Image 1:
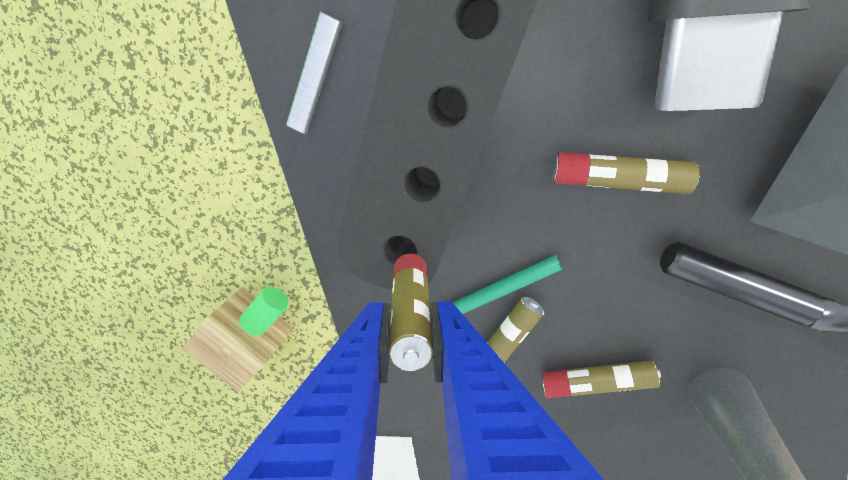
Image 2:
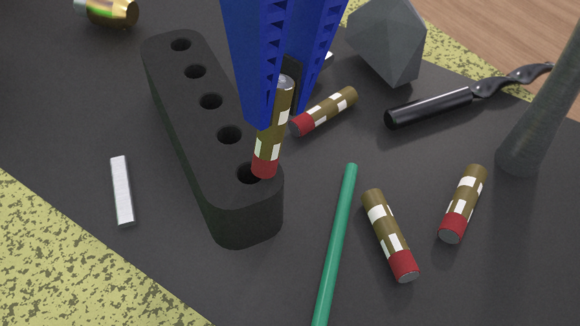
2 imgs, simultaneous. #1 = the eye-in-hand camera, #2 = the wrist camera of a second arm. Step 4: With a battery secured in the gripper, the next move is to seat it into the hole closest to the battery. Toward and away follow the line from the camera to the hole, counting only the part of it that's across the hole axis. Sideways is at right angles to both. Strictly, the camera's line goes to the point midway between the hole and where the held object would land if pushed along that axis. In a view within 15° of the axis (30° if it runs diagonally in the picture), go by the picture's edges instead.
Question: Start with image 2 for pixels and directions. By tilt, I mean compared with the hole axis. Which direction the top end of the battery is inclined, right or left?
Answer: It is inclined to the right.
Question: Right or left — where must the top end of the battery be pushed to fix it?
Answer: It must be pushed to the left.
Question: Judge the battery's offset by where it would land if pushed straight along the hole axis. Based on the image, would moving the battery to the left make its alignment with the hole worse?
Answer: No
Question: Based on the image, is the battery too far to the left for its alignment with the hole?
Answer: No
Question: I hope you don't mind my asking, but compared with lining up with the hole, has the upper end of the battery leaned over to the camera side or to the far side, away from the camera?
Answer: Far side
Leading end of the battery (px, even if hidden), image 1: (410, 267)
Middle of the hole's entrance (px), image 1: (400, 252)
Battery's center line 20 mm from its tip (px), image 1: (410, 299)
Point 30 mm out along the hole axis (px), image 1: (374, 299)
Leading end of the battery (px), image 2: (263, 170)
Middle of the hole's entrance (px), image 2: (249, 172)
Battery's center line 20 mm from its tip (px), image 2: (270, 133)
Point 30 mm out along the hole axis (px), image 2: (246, 122)
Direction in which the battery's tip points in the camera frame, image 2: [-0.18, 0.73, 0.66]
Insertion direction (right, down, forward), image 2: [-0.02, 0.64, 0.77]
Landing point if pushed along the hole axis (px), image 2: (263, 173)
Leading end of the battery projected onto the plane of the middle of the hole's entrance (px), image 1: (411, 264)
